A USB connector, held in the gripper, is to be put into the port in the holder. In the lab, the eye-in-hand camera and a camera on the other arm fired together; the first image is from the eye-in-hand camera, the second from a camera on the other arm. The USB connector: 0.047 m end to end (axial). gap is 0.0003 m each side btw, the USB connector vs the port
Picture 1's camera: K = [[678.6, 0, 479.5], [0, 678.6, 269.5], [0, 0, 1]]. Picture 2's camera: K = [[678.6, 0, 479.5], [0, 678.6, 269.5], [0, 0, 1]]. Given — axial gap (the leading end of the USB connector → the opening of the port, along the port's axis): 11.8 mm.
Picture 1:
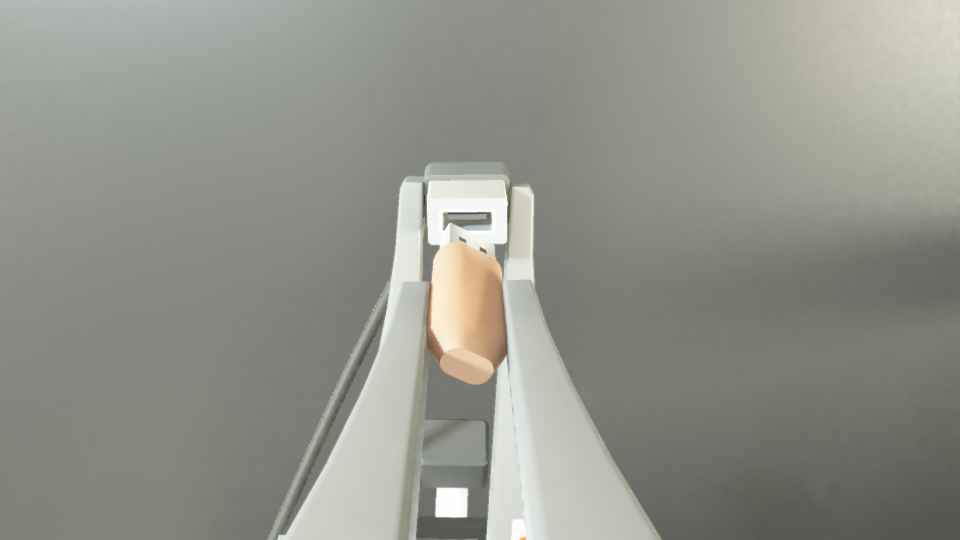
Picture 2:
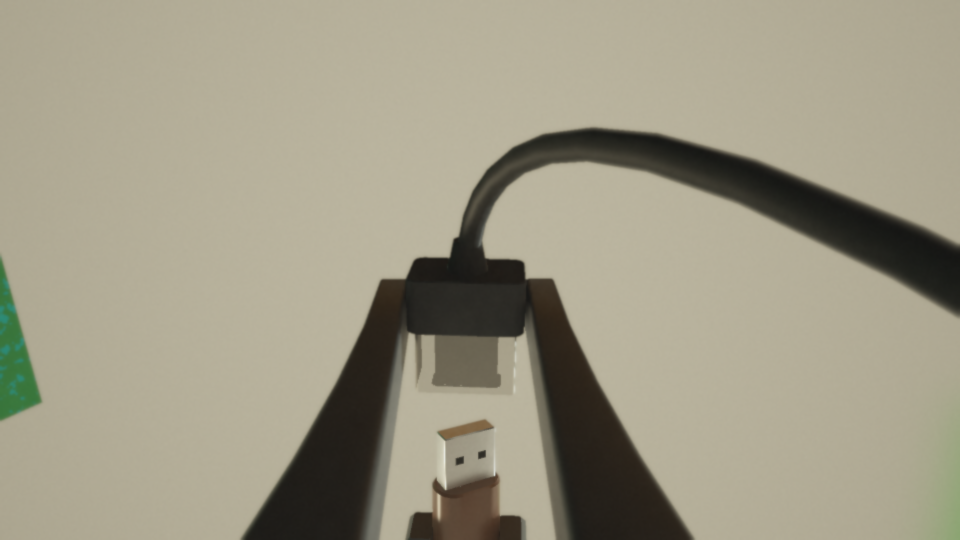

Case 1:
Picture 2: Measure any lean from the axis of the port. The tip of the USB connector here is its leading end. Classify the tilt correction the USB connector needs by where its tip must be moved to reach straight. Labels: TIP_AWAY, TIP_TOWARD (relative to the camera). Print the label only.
TIP_TOWARD

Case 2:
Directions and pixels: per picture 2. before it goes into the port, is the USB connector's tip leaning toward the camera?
no

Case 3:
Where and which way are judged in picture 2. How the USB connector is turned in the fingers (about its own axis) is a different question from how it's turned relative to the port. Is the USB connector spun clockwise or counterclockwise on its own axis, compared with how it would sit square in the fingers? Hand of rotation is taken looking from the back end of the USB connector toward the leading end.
clockwise

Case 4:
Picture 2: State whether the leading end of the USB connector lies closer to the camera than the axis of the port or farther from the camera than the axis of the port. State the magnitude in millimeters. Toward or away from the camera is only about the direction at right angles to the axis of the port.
0 mm

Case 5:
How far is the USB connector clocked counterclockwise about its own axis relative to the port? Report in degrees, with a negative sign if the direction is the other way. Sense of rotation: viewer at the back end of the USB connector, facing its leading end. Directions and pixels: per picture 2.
-30.5

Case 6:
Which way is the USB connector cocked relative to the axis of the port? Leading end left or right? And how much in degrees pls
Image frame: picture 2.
0.6° left

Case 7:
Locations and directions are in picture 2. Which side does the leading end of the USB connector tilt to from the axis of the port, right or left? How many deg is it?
0.6° left
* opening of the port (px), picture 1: (467, 221)
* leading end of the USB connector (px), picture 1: (467, 240)
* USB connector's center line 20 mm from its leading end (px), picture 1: (467, 286)
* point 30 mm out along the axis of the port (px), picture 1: (468, 277)
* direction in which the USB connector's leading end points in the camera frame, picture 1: [-0.01, -0.51, 0.86]
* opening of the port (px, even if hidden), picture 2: (466, 379)
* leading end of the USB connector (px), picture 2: (466, 428)
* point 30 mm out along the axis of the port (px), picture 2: (465, 501)
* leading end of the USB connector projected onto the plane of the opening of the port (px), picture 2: (466, 379)
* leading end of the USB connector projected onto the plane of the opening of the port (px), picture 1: (467, 221)
